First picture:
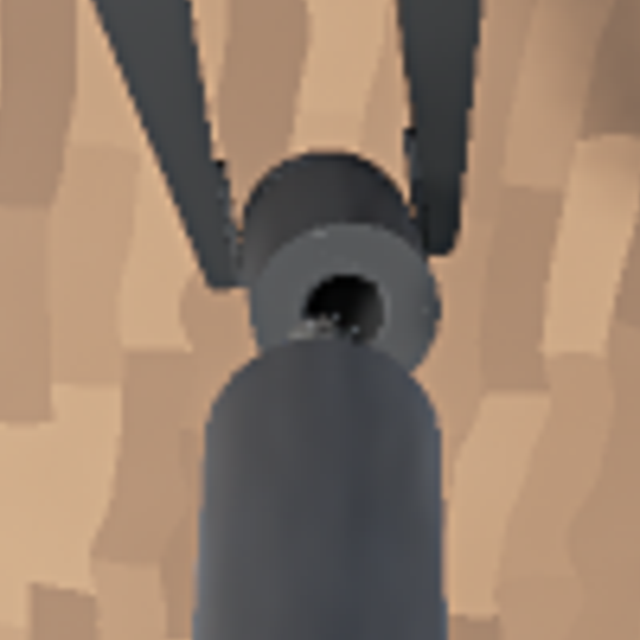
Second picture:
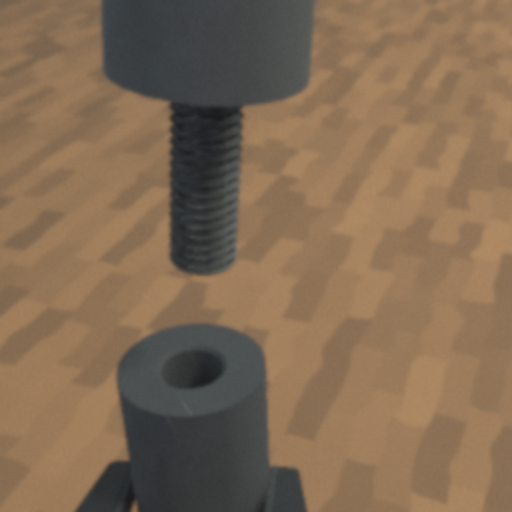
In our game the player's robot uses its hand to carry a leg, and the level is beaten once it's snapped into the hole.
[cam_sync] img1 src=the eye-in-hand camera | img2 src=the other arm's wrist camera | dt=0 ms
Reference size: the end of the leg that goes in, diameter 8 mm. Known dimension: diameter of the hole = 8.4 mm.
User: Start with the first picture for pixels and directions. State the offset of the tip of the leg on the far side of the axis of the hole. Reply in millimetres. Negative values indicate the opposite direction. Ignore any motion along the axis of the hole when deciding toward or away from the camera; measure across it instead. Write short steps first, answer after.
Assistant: The first picture: tip at (323, 351), hole at (345, 313)
The second picture: tip at (203, 259), hole at (191, 366)
Let g be the gap along the axis, d the offset away from the first picture's camera, and s the offset to the right in the first picture
s ≈ -3.0 mm
In the first picture it looks 3.0 mm out along the axis: 0.35 g + 0.94 d + 0.02 s = 3.0
In the second picture it looks 12.3 mm out along the axis: 0.79 g + 0.61 d + 0.09 s = 12.3
Solving: g = 18.8 mm, d = -3.7 mm
So: -3.7
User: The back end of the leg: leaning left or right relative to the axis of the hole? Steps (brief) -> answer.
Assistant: Tip at (323, 351)
50 mm back along its center line: (320, 589)
If it were straight, that would be at (374, 572)
The difference has a component of 56.4 px left
At about 12.7 px/mm, that's 56.4 / 12.7 = 4.4 mm
Its back end leans asin(4.4 / 50) = 5° that way, so its tip points right
So: left
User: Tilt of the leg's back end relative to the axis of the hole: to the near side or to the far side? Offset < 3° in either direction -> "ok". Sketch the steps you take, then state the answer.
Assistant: If it were straight, the leg would be seen about 21° from end-on
It's seen about 22° from end-on
Its back end leans 22 - 21 = 1° to the far side, so its tip points to the near side
So: ok
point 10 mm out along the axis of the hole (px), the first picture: (354, 346)
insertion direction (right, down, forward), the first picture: [0.01, -0.38, 0.92]
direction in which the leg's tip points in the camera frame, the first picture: [0.09, -0.41, 0.91]
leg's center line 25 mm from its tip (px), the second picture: (208, 47)
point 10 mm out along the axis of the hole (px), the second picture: (185, 304)
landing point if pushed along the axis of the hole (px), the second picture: (212, 383)
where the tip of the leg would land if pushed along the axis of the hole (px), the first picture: (309, 288)
